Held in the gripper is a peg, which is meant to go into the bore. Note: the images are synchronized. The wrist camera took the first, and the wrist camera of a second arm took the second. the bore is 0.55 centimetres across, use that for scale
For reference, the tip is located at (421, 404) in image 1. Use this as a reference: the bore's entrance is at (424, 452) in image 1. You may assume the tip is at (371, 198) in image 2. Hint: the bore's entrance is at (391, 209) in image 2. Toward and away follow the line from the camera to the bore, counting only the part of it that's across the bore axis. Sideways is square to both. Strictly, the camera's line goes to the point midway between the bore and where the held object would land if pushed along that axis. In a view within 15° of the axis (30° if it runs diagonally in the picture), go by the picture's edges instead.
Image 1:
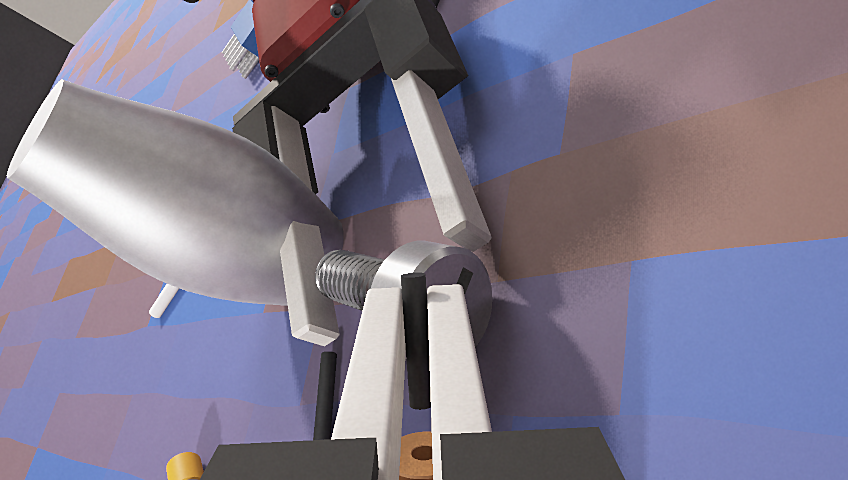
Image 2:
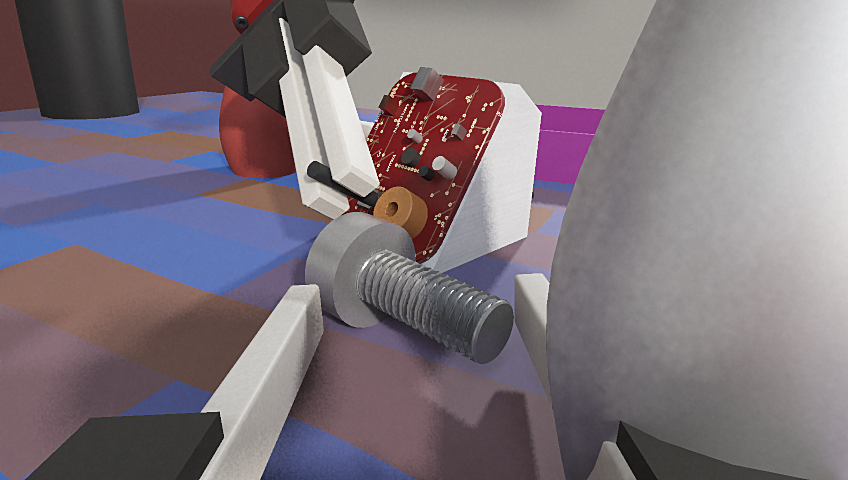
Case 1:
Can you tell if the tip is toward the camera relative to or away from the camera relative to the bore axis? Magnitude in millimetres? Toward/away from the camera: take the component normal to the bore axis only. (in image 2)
Toward, 0.5 mm
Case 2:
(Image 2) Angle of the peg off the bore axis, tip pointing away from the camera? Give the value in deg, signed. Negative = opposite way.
5.0
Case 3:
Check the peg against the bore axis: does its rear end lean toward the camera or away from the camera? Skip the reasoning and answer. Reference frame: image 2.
Toward
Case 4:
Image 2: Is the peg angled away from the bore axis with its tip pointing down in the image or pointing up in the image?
Up
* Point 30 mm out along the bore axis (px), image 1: (416, 318)
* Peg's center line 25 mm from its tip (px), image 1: (413, 286)
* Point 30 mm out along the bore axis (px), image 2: (330, 173)
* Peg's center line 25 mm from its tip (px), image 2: (319, 172)
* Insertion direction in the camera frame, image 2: [0.57, 0.31, 0.76]
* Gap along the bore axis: 10.7 mm
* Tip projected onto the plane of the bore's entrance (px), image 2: (391, 210)
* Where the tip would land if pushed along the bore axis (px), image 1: (424, 450)
